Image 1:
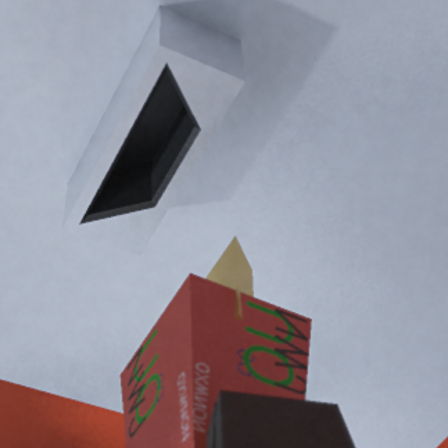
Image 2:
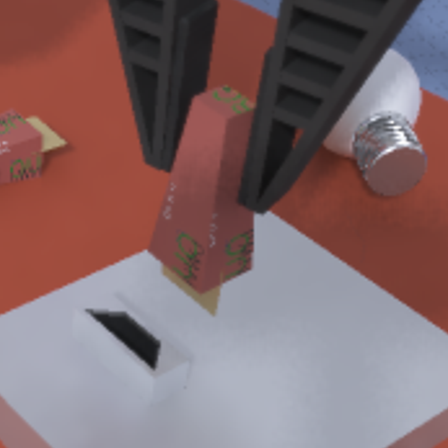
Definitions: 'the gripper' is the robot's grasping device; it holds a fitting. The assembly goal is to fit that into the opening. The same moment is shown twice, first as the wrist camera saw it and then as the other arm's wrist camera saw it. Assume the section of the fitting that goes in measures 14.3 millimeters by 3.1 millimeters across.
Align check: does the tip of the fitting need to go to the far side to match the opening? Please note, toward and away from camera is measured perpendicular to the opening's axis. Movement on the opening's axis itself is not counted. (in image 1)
no
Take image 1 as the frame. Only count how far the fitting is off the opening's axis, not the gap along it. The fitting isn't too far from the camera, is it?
Yes, it is.
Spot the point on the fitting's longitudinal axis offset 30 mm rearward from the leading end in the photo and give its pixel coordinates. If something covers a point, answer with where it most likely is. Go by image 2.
(219, 139)
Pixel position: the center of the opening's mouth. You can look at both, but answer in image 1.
(149, 158)
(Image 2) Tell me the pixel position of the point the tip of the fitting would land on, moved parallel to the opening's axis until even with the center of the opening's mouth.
(187, 330)
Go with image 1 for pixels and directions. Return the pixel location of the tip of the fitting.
(213, 292)
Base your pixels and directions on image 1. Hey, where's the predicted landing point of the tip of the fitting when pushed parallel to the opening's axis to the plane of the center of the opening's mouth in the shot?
(211, 228)
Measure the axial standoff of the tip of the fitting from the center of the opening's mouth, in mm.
9 mm
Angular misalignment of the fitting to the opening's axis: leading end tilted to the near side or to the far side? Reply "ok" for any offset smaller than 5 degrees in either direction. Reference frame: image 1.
ok
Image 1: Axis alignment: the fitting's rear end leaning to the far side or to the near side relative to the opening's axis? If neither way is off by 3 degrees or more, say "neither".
neither
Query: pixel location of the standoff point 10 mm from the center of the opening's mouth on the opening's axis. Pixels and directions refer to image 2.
(136, 289)
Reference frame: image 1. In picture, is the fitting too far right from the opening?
Yes
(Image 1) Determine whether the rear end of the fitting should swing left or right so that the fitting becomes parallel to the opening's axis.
right
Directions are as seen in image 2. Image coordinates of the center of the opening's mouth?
(130, 333)
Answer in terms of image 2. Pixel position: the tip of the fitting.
(194, 291)
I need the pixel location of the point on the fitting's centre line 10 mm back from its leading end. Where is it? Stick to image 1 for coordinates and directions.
(214, 374)
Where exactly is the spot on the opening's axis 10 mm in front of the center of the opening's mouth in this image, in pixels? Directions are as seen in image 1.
(147, 229)
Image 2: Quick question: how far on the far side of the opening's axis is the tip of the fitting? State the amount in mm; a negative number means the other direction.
3
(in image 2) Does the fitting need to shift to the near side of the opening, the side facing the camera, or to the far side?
near
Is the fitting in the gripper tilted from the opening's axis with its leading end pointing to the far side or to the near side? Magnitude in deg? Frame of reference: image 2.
far side, 1 degree
